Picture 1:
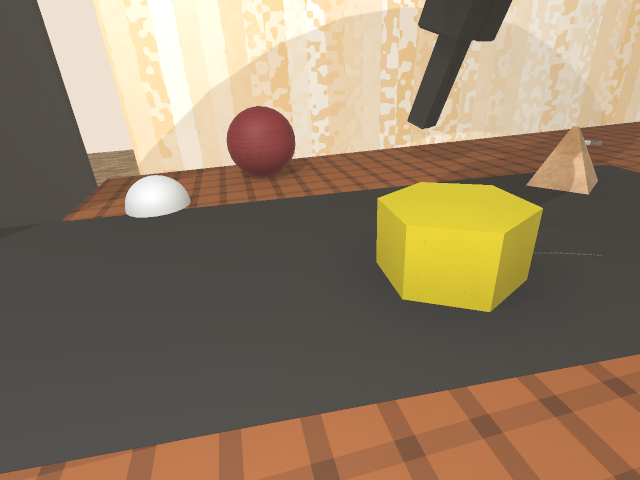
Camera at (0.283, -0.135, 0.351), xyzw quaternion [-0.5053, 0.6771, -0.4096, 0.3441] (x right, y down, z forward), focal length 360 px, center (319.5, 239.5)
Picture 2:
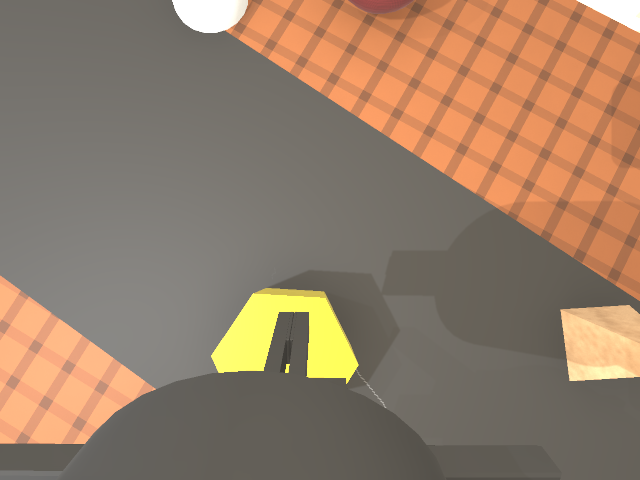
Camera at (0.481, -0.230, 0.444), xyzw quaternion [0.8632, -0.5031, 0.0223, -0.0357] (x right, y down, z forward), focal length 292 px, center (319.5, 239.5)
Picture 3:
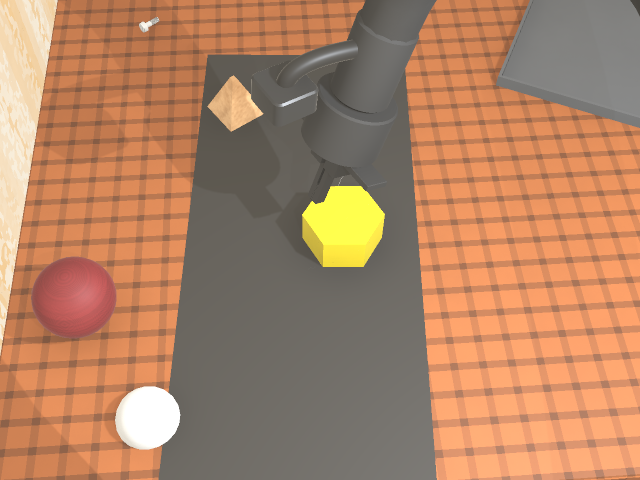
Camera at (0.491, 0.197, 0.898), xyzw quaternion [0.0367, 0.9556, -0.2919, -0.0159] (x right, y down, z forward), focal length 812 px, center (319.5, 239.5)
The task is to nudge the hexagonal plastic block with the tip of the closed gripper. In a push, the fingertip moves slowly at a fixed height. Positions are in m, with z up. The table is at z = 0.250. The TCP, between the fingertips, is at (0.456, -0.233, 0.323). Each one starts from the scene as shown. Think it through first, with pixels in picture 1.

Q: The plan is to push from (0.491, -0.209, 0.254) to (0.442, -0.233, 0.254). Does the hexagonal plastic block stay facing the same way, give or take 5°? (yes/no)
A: Center of mass: (450, 238)
Path: (354, 228) to (425, 254)
The line of the push goes through the center of mass.
That leaves almost no lever to turn it.
Answer: yes

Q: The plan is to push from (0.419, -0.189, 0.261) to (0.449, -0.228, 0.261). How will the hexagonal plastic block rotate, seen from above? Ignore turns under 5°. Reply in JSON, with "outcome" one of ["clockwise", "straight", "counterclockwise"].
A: Center of mass: (450, 238)
Path: (367, 278) to (411, 240)
Looking along the push, its line passes 0.022 m left of the center of mass.
Pushing on the left turns it clockwise.
Answer: {"outcome": "clockwise"}
